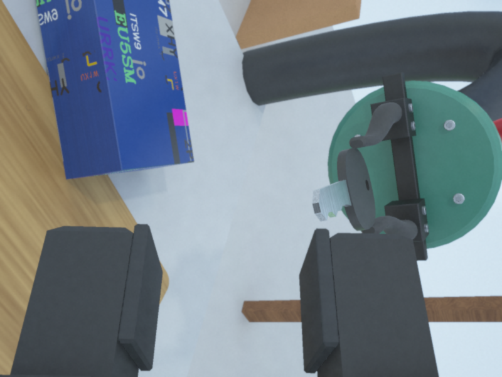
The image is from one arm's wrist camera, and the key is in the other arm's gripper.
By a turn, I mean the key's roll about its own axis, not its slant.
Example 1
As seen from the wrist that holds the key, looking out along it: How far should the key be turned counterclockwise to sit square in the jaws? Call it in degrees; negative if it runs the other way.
5
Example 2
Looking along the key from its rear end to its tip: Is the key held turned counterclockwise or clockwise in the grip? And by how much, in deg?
clockwise, 5°
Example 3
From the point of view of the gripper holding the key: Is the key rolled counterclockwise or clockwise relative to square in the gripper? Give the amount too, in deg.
clockwise, 5°
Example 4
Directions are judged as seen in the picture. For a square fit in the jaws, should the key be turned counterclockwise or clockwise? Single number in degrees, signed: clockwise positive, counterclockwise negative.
5
